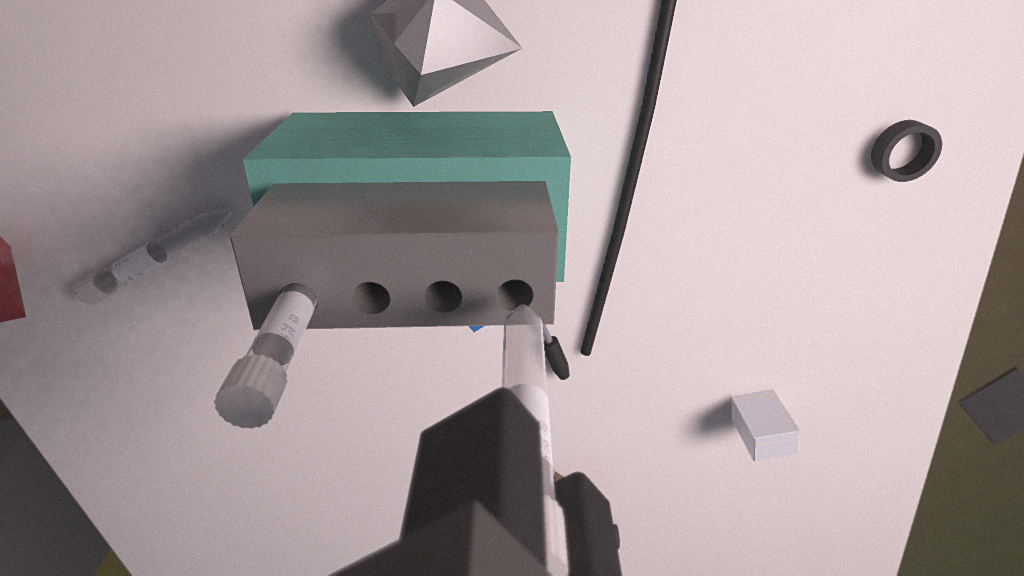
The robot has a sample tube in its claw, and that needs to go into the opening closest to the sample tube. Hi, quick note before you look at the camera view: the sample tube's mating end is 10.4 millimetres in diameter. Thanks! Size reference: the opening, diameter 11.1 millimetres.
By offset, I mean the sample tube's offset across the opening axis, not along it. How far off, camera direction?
1.2 mm too close to the camera.
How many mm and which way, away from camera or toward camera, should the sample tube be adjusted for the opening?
1.2 mm away from the camera.
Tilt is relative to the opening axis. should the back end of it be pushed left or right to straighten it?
right
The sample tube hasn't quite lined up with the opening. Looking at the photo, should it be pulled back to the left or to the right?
It should be pulled back to the left.
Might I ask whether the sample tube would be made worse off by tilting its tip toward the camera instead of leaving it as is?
No
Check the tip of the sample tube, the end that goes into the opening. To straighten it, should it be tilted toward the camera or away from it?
Toward the camera
